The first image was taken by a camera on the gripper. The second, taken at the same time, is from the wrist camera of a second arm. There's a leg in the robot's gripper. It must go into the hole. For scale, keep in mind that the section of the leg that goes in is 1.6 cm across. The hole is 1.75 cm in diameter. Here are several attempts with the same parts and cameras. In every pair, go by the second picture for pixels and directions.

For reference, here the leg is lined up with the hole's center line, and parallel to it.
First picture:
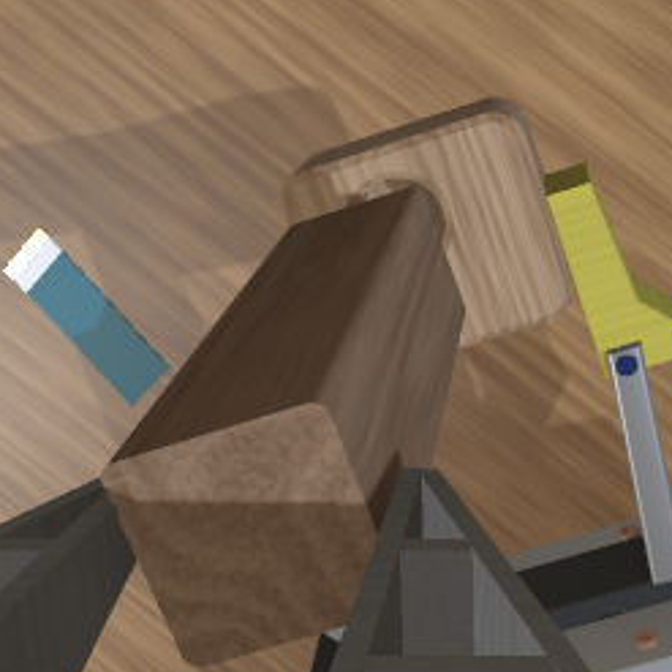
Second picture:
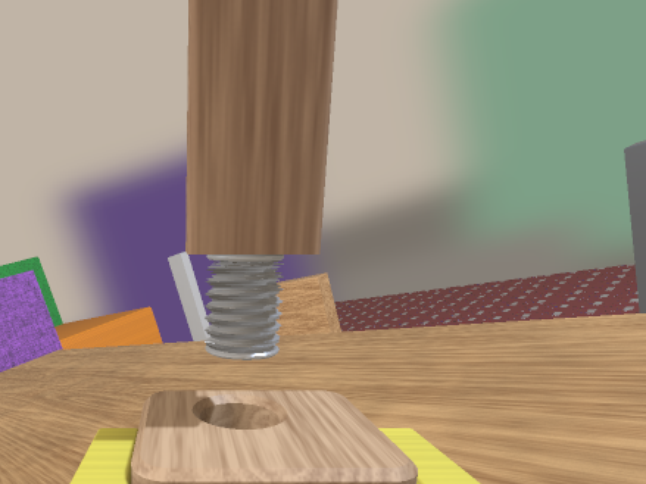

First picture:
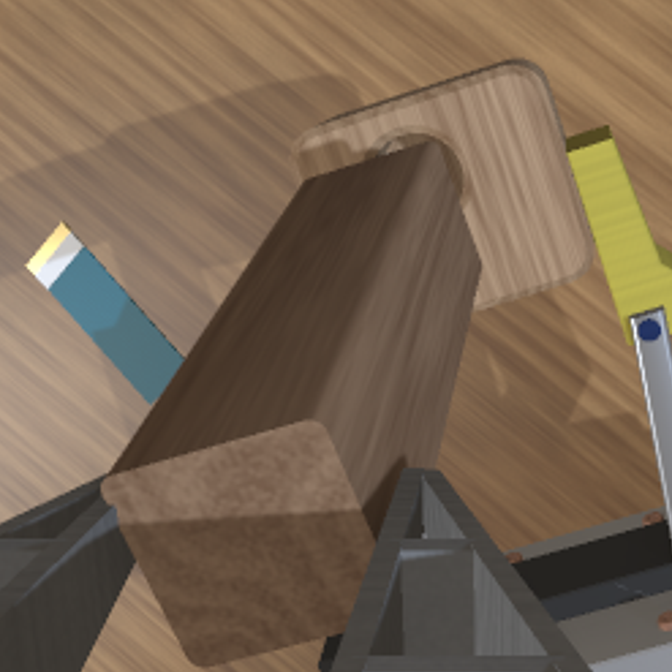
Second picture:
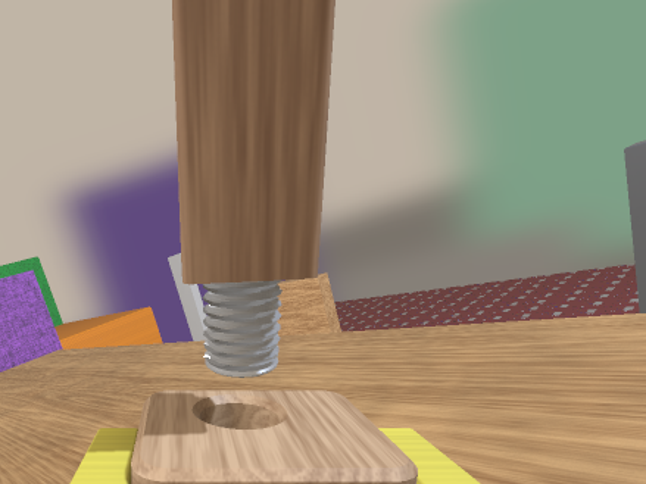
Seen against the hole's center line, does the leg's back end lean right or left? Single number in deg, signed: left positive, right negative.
2

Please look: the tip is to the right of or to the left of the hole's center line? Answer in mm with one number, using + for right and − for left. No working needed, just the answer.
0

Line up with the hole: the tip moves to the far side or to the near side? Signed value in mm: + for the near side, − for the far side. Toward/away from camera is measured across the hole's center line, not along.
0

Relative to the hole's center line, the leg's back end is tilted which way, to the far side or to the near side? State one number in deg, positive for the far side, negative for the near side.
-8

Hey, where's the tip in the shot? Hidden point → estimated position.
(241, 363)

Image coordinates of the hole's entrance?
(239, 410)
